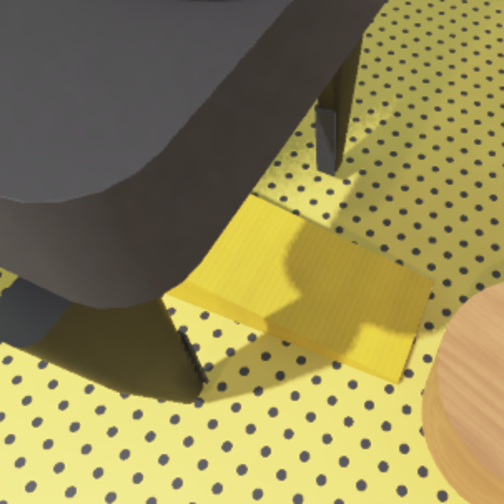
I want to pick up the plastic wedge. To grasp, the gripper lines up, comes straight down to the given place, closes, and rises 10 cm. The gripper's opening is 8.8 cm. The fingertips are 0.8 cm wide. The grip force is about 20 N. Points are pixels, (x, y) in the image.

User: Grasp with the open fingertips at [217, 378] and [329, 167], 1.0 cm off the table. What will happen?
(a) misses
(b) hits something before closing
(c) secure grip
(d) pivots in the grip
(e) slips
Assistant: c
